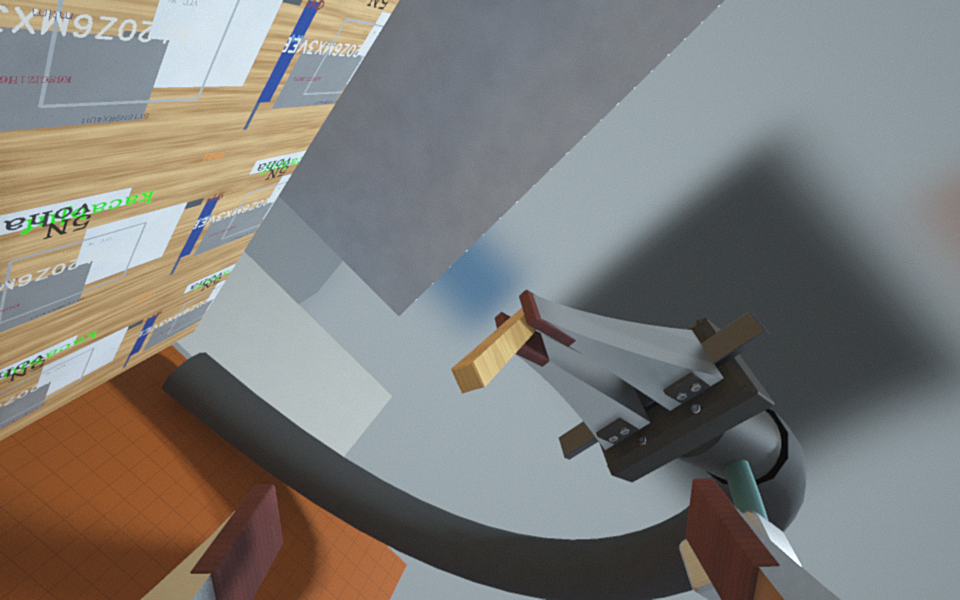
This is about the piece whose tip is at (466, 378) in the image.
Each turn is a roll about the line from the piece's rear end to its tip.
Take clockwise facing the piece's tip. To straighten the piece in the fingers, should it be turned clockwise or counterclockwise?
Counterclockwise

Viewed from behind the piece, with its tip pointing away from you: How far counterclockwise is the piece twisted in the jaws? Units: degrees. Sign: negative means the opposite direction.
20

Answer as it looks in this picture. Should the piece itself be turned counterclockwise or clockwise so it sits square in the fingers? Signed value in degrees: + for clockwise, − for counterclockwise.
-20

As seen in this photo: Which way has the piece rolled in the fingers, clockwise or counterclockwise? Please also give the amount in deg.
Clockwise, 20°
